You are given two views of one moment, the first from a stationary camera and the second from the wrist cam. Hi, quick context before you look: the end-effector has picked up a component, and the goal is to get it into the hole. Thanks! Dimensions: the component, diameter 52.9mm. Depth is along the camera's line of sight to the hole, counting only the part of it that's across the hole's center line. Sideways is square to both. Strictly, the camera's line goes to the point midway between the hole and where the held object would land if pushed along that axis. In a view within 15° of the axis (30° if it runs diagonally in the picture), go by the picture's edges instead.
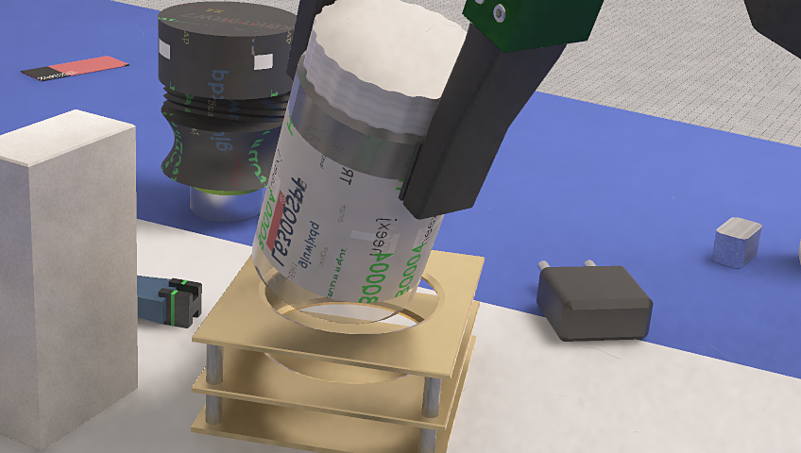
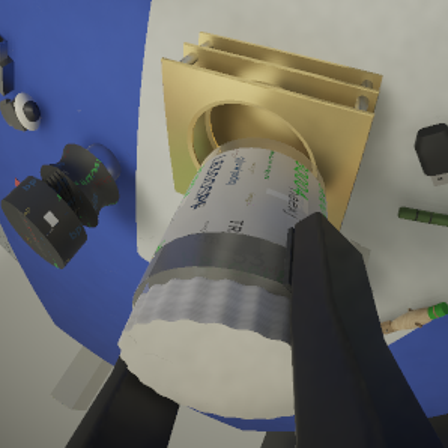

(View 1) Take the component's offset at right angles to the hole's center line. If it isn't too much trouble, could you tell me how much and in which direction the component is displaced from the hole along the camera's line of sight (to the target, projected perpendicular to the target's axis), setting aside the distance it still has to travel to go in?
9 mm toward the camera
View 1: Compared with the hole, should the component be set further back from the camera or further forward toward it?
Further back
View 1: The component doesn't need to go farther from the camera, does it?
Yes, it does.
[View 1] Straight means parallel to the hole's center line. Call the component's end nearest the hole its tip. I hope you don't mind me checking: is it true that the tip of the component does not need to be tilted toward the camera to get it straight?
No
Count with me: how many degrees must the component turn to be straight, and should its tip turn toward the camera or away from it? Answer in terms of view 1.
16 degrees, toward the camera.
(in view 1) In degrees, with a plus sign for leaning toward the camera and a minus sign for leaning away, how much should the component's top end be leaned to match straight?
-16°
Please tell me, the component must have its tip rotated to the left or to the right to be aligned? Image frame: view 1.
To the right.
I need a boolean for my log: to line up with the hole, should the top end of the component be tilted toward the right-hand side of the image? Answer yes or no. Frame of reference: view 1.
no
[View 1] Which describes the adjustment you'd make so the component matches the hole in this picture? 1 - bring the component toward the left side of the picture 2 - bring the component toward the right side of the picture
2
